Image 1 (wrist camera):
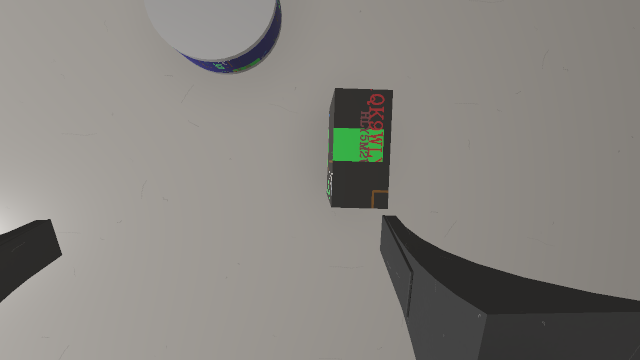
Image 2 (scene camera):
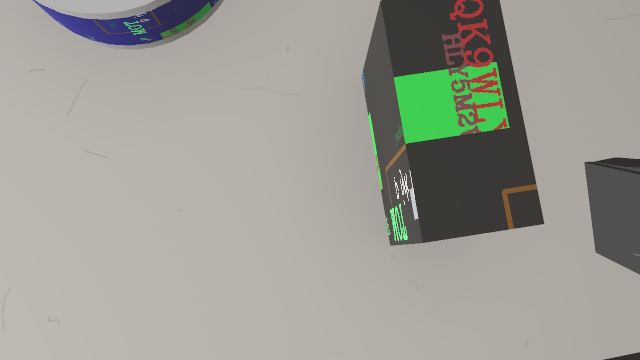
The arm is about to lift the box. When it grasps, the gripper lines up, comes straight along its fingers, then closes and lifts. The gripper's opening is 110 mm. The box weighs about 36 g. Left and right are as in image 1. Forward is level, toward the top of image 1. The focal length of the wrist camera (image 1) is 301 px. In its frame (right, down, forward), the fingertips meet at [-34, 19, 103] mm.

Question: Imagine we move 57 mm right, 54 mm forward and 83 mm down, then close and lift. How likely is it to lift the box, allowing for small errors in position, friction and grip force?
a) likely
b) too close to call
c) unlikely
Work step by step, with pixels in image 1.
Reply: Open fingertips: [264, 114] and [445, 112]
Their height above the table: 52 mm
Way in: clear.
The fingers overlap it by 20 mm from their tips.
Width at the pads: 31 mm
Once gripped, the pads press on it head-on.
Weight: about 36 g
Center of mass: [353, 151]
The pads can hold that.
Answer: a

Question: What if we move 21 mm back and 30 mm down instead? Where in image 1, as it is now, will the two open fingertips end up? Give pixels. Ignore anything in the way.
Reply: [117, 265] and [365, 261]

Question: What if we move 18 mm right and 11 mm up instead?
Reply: [84, 246] and [446, 241]
